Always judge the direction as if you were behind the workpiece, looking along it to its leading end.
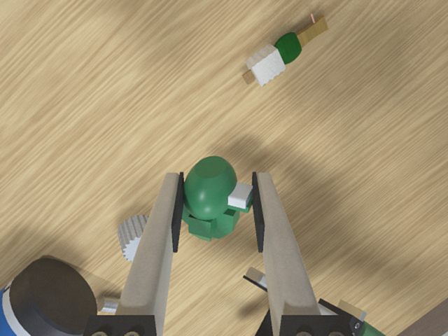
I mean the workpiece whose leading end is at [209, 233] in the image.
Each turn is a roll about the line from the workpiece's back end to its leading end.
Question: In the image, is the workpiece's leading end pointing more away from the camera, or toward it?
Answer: away
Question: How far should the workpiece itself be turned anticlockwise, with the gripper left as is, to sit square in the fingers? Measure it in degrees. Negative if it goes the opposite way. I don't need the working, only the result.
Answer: +21
